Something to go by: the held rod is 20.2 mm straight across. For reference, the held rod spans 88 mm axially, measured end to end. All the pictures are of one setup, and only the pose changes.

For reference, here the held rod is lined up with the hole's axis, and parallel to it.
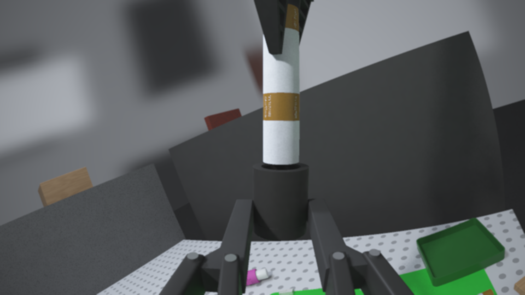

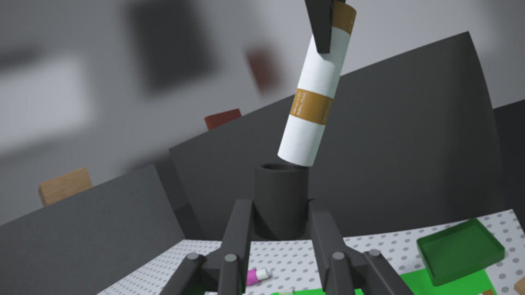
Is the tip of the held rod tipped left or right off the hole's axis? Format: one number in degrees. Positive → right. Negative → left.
-15.9
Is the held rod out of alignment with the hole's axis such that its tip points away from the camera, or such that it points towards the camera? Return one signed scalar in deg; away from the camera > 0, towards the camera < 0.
4.4
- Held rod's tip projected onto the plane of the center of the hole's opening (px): (295, 167)
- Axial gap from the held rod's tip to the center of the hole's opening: 4 mm

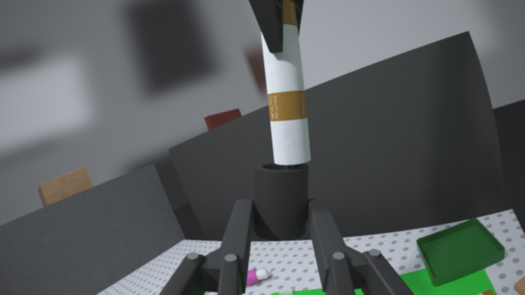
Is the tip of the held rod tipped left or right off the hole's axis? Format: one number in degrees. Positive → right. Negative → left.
5.8
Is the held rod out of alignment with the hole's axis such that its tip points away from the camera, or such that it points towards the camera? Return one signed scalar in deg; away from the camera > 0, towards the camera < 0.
2.4
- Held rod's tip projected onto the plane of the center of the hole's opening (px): (292, 166)
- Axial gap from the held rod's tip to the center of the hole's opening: 4 mm

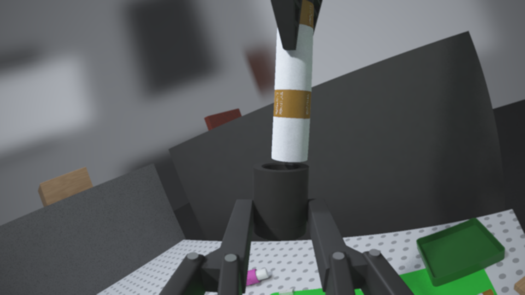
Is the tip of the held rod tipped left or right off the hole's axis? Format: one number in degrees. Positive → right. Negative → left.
-2.5
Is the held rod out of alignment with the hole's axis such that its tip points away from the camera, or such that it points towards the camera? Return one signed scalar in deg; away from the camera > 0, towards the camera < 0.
2.0
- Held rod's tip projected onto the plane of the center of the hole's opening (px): (289, 166)
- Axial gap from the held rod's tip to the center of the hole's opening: 5 mm

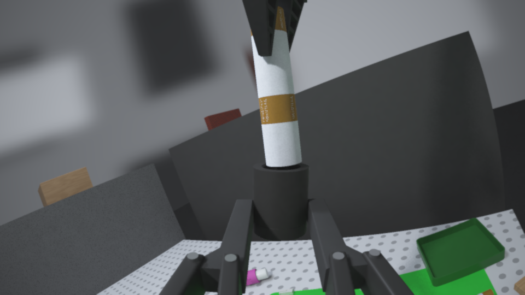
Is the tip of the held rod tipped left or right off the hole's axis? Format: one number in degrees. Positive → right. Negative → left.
6.8
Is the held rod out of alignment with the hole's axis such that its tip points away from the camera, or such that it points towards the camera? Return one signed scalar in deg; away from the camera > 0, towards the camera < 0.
0.7
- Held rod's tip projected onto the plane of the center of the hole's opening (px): (284, 166)
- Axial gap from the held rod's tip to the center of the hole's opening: 2 mm

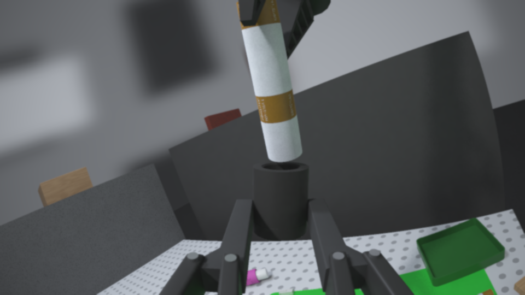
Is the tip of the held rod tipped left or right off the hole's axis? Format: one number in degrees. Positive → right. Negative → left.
9.8
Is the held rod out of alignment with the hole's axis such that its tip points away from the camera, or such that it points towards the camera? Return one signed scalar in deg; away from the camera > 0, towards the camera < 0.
17.8
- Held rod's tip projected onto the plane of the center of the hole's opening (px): (285, 164)
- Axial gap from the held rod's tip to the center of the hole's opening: 6 mm

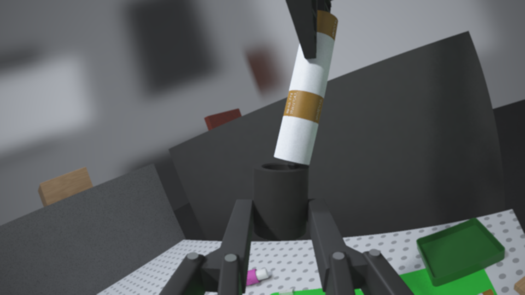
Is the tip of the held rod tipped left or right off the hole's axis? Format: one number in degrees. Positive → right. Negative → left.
-12.3
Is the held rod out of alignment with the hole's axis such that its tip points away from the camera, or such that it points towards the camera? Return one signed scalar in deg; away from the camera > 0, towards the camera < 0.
-6.9
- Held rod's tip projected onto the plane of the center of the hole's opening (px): (291, 166)
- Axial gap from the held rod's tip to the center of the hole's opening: 4 mm

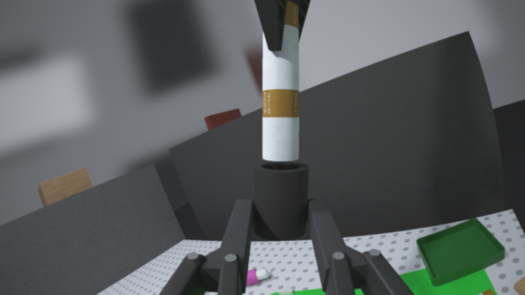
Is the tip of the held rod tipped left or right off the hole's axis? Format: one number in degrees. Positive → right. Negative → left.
0.1
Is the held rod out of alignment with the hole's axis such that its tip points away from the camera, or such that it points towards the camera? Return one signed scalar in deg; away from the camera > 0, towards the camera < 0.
0.2
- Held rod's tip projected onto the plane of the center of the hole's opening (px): (280, 166)
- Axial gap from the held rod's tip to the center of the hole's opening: 5 mm
